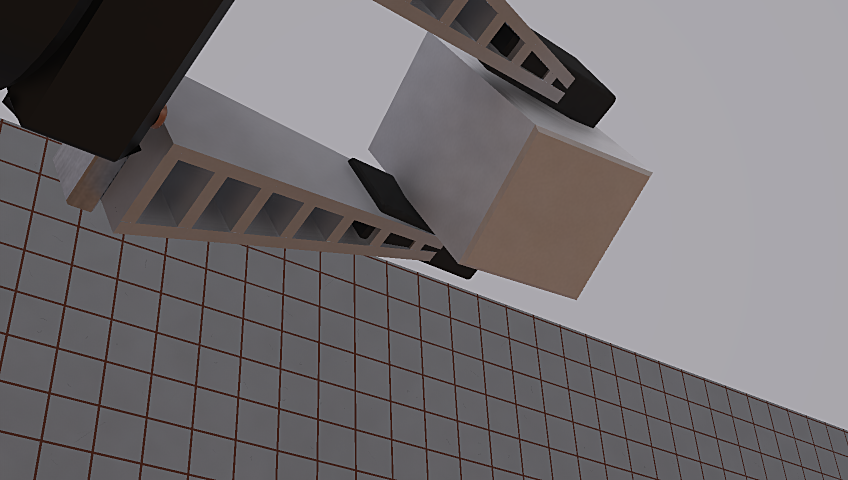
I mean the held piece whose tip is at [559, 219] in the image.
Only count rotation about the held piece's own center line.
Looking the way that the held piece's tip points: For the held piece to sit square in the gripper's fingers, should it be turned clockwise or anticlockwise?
anticlockwise
